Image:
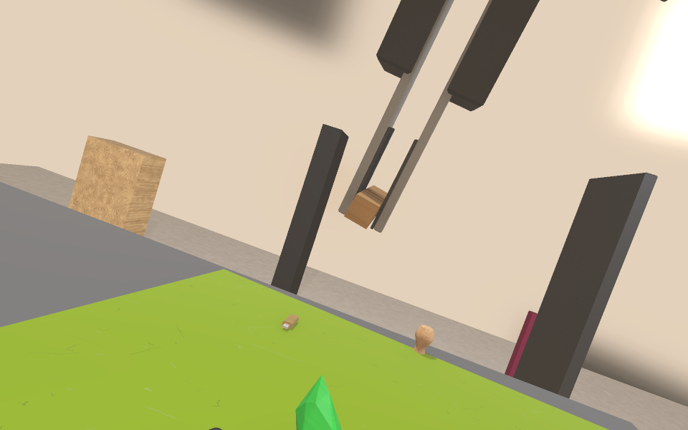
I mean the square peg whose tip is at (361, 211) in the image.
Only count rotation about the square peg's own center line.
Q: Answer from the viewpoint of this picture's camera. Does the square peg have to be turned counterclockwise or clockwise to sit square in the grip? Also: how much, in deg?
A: 3 degrees counterclockwise
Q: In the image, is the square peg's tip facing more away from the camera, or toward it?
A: Toward
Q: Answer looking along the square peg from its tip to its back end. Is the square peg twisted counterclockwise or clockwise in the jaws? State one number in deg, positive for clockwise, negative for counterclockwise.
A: 3
